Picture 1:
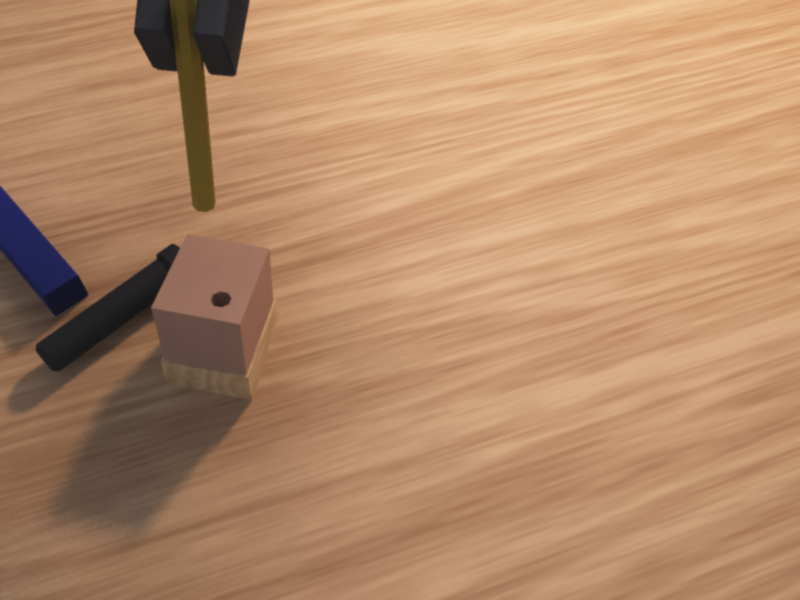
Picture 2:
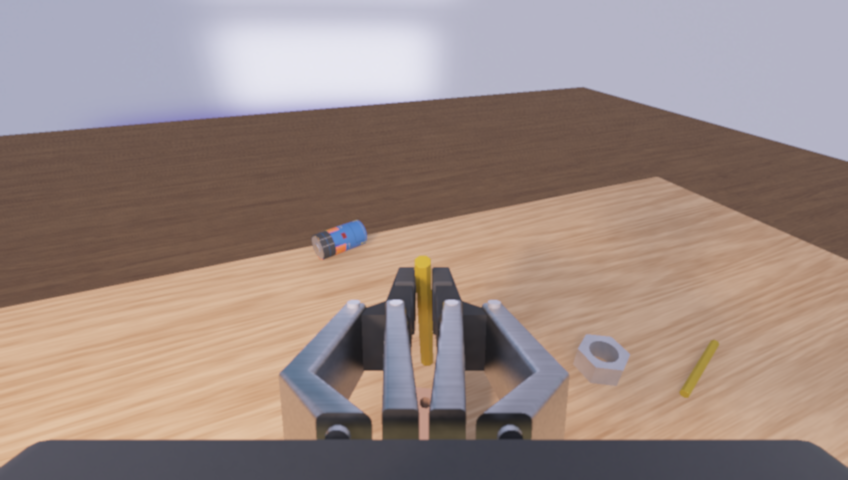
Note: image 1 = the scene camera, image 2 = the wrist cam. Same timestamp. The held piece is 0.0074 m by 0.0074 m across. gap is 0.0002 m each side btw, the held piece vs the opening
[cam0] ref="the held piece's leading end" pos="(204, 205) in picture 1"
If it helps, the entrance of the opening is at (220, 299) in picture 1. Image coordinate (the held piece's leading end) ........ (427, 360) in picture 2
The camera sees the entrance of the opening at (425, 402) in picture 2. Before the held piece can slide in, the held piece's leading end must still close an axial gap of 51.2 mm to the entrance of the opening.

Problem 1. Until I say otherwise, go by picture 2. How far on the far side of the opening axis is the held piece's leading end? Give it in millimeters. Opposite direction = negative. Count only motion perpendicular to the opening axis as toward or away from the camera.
-0.2
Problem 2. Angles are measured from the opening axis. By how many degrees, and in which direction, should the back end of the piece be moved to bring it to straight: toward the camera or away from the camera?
2°, away from the camera
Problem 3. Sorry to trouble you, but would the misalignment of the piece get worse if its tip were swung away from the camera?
Yes
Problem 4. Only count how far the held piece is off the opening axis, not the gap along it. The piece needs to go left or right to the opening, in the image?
Left
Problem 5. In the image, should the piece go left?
Yes
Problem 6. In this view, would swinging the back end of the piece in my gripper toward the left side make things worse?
Yes
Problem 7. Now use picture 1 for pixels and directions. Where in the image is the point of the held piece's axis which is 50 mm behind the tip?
(192, 81)
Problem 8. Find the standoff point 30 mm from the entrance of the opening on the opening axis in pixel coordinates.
(213, 247)
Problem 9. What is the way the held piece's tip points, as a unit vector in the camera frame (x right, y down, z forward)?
[-0.10, 0.67, 0.73]
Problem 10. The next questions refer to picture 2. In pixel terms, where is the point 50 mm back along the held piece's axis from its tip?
(424, 309)
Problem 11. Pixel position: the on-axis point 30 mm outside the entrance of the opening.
(425, 379)
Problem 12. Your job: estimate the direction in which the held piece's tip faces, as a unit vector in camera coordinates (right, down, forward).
[0.03, 0.73, 0.69]
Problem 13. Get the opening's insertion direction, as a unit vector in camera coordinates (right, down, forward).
[0.00, 0.76, 0.66]
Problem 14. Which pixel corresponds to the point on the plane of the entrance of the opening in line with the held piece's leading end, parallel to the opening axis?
(426, 402)
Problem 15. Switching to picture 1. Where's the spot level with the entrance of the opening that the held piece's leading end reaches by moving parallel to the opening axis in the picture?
(218, 298)
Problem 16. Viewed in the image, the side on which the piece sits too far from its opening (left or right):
Left
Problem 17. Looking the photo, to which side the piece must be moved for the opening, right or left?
Right
